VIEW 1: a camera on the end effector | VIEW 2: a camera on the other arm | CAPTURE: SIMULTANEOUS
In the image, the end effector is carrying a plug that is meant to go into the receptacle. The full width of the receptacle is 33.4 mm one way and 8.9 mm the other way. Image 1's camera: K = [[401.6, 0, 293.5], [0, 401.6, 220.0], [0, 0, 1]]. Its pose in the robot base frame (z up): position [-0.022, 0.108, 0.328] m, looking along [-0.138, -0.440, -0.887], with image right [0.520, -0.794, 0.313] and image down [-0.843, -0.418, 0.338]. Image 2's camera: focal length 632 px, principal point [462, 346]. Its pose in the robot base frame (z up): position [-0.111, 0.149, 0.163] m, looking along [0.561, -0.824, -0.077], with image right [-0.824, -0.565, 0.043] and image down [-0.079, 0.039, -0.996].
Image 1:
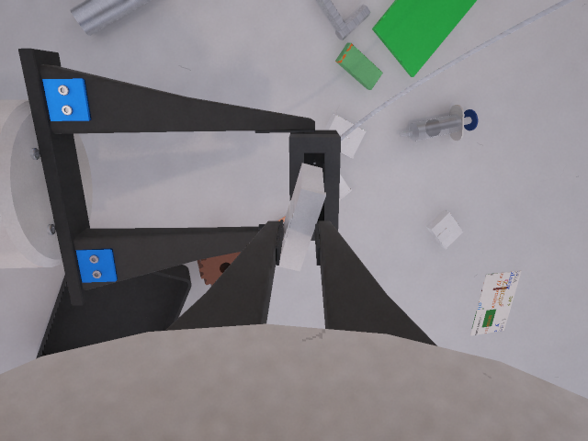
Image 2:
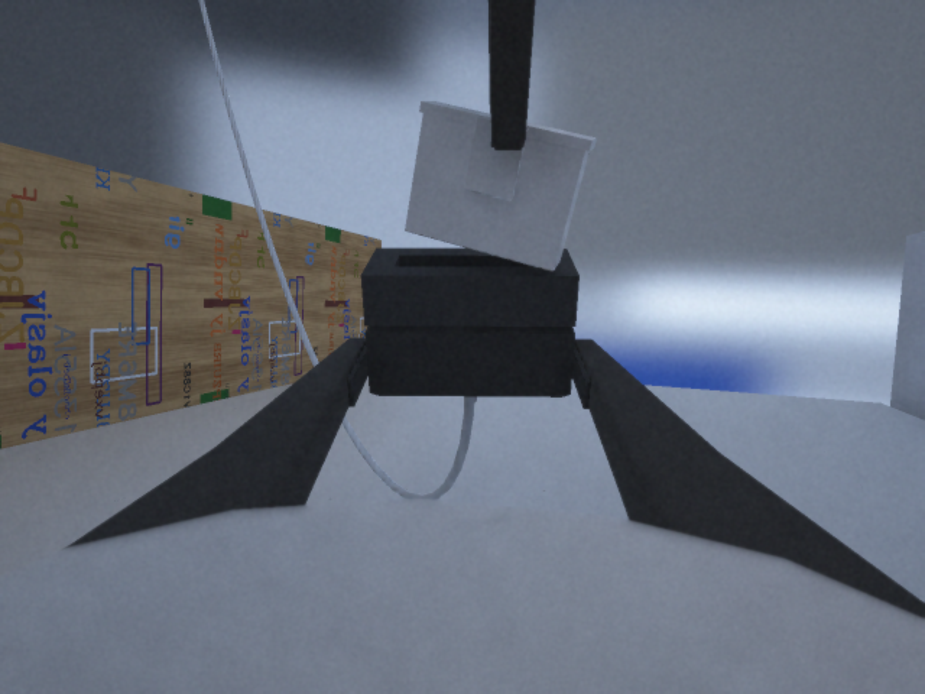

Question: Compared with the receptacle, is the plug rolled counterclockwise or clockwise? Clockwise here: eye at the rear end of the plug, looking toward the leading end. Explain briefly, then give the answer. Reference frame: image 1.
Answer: Across its leading end, its midline runs from [291, 197] to [311, 202]
Matched to the receptacle, that would run from [291, 200] to [311, 200]
So it's rolled about 16° clockwise
So: clockwise

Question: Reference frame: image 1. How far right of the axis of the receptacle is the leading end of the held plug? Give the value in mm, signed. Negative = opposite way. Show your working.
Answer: Leading end at [301, 200], receptacle at [314, 191]
Gap along the axis ≈ 4.7 mm
Pushed straight in, it lands at [301, 197]
Its miss has a component of 12.9 px left
Scale that way ≈ 2.3 px/mm
Offset = 12.9 / 2.3 = 5.6 mm
So: -5.6

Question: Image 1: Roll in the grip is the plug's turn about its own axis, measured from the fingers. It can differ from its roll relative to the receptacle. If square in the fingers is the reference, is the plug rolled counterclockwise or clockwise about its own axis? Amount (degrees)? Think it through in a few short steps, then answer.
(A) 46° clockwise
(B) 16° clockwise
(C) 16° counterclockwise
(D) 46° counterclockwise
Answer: Across its leading end, its midline runs from [291, 197] to [311, 202]
Square in the fingers, that would run from [291, 200] to [311, 200]
So it's rolled about 16° clockwise
So: B

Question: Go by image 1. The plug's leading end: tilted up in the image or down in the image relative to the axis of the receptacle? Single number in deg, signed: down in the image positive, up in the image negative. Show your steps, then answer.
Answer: Leading end at [301, 200]
20 mm back along its center line: [300, 223]
If it were straight, that would be at [300, 214]
The difference has a component of 9.7 px down in the image
At about 2.49 px/mm, that's 9.7 / 2.49 = 3.9 mm
Its rear end leans asin(3.9 / 20) = 11° that way, so its leading end points up in the image
So: -11

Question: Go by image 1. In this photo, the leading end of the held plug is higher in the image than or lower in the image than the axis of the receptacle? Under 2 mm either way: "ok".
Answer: lower

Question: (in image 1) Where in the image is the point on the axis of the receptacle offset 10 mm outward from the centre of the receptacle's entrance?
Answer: [315, 197]

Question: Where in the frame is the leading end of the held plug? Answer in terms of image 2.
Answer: [482, 247]

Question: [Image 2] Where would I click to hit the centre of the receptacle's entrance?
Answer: [470, 260]

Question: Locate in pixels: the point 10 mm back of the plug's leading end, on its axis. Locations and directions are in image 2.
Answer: [492, 201]

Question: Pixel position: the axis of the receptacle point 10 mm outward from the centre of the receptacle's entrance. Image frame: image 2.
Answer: [470, 216]

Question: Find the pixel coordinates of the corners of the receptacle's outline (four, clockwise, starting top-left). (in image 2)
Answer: [399, 255], [542, 255], [546, 266], [394, 266]

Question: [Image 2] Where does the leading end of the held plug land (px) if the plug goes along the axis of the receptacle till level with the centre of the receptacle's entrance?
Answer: [482, 268]

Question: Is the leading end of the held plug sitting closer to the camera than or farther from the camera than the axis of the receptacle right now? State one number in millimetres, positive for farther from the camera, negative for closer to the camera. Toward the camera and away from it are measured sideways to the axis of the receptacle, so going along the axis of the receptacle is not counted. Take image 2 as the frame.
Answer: -5.6

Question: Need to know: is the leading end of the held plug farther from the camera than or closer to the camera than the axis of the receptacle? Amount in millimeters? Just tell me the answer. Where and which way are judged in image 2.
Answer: 5.6 mm closer

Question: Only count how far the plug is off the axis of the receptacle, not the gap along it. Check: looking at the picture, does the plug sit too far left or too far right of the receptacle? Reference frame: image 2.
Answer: Too far right
